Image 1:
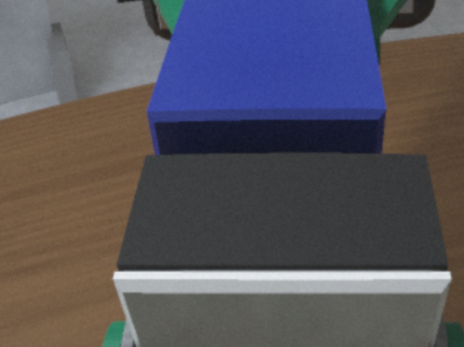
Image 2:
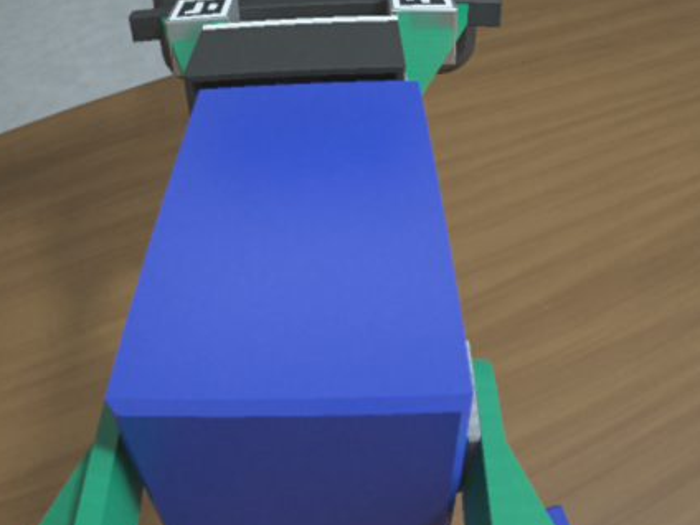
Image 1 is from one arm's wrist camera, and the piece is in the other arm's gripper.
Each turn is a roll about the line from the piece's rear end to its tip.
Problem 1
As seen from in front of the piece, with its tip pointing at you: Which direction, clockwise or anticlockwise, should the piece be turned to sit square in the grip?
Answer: Anticlockwise
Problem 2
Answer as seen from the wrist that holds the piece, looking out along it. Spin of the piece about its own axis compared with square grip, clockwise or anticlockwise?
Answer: Anticlockwise
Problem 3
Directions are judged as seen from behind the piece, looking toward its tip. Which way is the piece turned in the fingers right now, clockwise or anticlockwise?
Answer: Anticlockwise
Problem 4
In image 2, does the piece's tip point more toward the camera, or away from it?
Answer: Away
